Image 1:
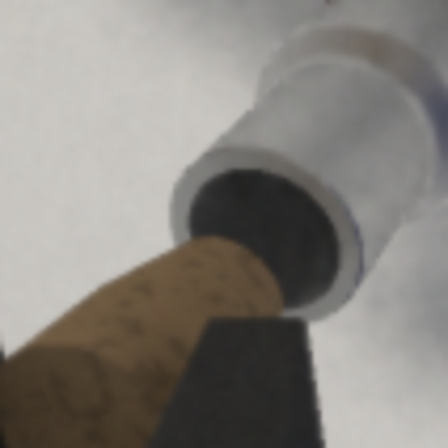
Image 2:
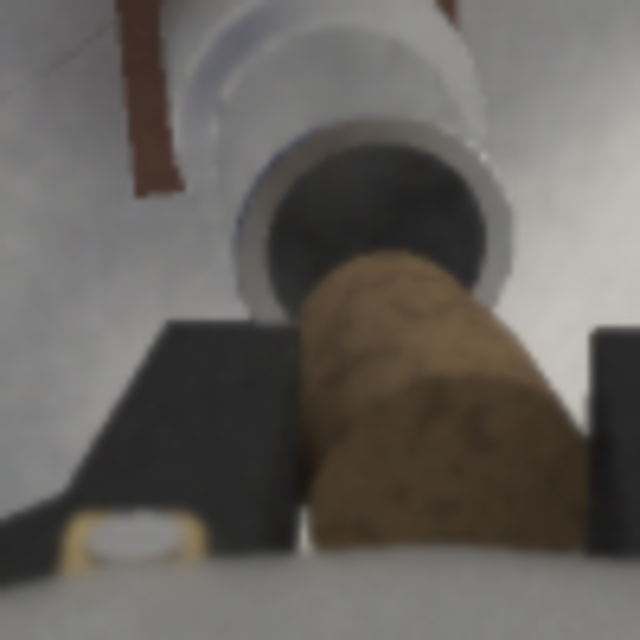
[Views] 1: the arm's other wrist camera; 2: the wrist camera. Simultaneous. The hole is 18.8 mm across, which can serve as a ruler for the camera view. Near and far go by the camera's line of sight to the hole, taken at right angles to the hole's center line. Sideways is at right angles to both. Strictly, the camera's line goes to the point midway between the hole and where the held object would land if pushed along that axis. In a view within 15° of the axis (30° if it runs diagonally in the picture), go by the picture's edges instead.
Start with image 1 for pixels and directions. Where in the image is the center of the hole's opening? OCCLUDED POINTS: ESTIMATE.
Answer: (264, 241)
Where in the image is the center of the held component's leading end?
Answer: (223, 293)
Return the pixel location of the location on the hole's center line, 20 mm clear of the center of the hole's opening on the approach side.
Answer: (186, 332)
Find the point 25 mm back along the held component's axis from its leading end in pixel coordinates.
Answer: (92, 428)
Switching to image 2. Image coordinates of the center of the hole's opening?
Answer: (377, 249)
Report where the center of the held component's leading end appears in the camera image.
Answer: (382, 334)
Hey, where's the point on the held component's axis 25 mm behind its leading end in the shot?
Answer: (452, 502)
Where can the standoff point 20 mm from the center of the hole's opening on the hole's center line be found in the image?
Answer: (415, 349)
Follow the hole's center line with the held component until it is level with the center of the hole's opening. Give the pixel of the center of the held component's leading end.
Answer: (358, 265)
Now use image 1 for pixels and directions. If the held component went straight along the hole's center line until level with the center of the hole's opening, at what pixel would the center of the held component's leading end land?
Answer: (275, 232)
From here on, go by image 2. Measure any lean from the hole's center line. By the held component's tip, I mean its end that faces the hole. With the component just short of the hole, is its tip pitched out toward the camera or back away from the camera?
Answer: Out toward the camera
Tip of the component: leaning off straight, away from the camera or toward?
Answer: Toward
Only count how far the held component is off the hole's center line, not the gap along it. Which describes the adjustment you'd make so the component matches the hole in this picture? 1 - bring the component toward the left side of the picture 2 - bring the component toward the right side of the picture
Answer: 2
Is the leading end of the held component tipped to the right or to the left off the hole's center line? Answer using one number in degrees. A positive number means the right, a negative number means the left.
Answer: -2
